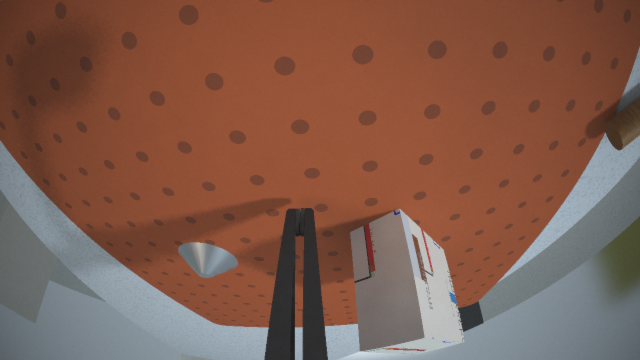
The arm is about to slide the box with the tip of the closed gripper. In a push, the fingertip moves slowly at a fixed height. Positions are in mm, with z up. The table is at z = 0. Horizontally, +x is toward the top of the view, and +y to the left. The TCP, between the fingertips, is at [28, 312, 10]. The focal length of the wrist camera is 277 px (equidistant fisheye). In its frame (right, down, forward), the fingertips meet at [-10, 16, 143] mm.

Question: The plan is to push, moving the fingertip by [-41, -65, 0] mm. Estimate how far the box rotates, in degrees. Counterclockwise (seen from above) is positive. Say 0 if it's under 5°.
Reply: -6

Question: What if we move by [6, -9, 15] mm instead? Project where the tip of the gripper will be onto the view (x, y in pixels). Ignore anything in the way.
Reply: [317, 228]
